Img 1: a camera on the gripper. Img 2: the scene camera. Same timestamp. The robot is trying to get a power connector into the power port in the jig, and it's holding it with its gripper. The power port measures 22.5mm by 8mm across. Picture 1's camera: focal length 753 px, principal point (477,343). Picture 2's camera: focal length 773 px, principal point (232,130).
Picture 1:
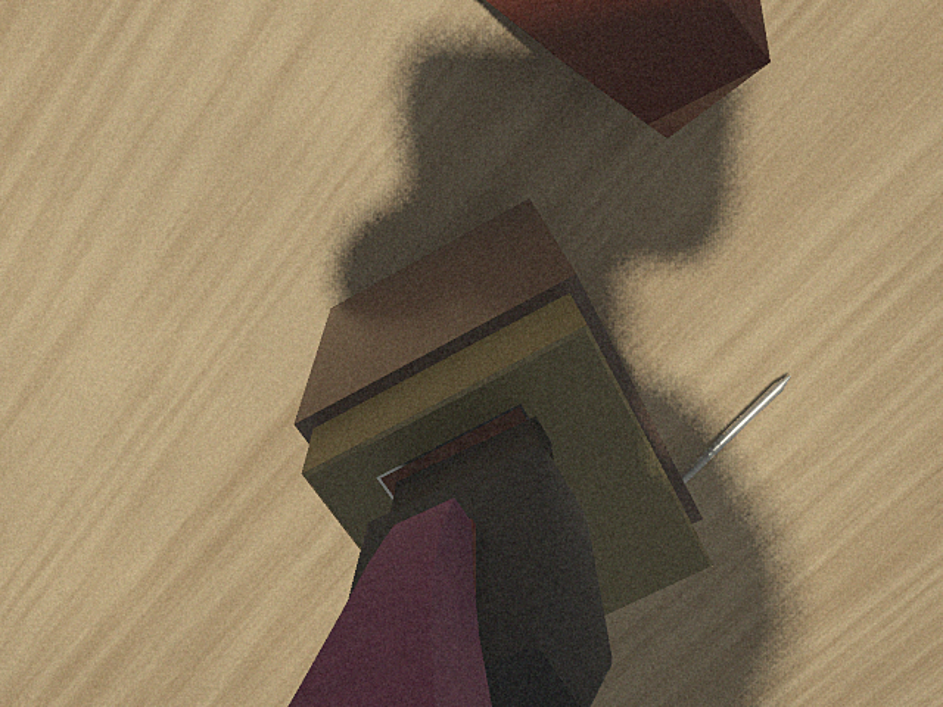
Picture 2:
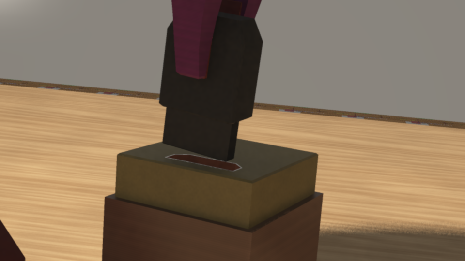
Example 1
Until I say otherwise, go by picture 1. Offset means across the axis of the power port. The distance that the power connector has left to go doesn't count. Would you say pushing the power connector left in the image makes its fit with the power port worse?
No
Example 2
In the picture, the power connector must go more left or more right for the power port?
More left
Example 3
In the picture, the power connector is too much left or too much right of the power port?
Too much right
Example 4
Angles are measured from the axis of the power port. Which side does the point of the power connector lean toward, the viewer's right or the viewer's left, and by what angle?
The viewer's right, 5°
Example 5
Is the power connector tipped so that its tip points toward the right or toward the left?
Its tip points toward the right.
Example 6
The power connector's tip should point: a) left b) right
a
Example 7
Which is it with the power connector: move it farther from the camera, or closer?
Move it farther from the camera, 1 mm.
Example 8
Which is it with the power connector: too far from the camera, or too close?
Too close to the camera, 1 mm.
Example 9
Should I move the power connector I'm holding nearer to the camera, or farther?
I should move it farther.
